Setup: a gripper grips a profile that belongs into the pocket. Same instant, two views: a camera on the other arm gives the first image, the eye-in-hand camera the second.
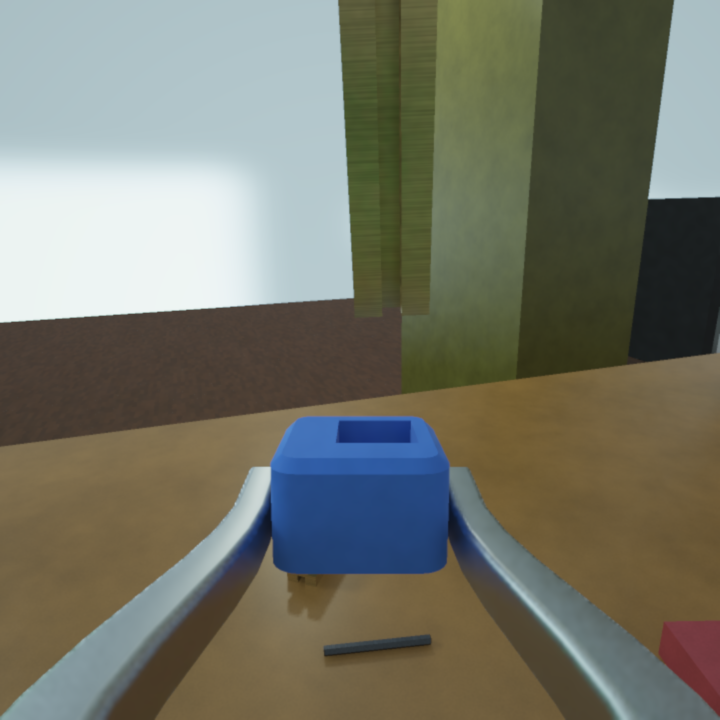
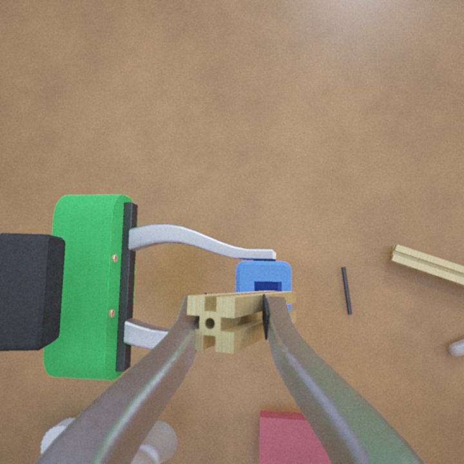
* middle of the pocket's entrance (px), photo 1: (376, 431)
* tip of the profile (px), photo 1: (389, 301)
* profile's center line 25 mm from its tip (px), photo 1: (388, 179)
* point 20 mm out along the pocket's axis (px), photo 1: (376, 337)
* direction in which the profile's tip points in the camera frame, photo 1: [0.04, 0.86, 0.51]
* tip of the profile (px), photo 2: (281, 305)
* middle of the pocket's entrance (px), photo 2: (267, 295)
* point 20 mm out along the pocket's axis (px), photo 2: (271, 298)
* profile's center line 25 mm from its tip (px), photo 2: (268, 309)
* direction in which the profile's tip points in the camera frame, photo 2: [0.37, 0.14, 0.92]
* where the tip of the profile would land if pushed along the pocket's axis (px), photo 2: (275, 300)
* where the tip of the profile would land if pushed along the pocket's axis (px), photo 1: (388, 425)
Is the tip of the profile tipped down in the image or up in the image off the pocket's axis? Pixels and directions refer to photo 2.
down
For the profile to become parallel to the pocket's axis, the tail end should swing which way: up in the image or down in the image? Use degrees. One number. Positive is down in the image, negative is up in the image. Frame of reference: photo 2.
3
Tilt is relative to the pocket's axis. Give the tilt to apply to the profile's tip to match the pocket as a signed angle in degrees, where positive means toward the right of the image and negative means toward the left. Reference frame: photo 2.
-21°
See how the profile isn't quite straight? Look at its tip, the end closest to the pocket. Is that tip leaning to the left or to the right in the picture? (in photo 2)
Right
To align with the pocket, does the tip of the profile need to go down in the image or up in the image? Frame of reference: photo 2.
up
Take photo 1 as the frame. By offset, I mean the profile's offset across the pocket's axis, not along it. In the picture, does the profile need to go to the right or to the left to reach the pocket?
It needs to go to the left.
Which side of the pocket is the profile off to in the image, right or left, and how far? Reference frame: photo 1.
Right, 2.8 mm
